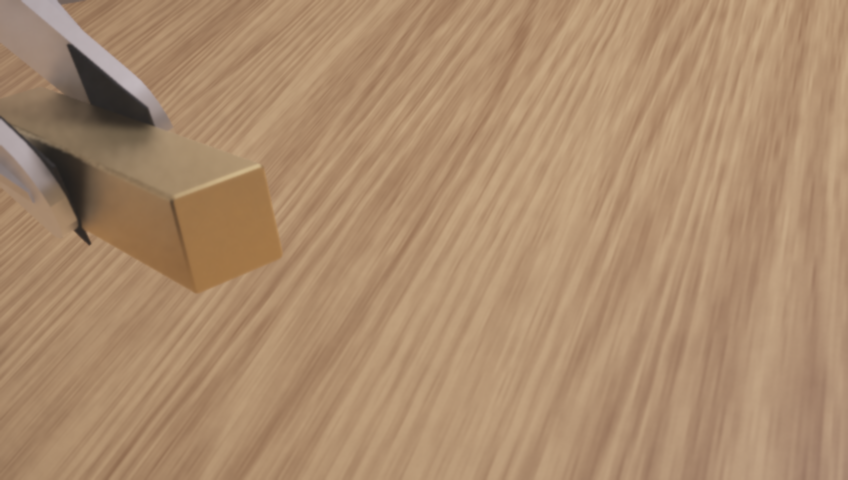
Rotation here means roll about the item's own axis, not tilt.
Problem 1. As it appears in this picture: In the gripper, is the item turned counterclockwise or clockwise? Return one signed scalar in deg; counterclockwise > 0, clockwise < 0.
-14
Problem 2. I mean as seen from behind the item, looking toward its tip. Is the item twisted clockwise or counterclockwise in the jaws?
Counterclockwise
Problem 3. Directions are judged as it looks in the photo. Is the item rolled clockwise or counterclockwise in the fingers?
Clockwise
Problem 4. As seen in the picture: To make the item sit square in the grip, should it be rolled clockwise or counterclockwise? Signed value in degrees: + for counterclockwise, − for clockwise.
14
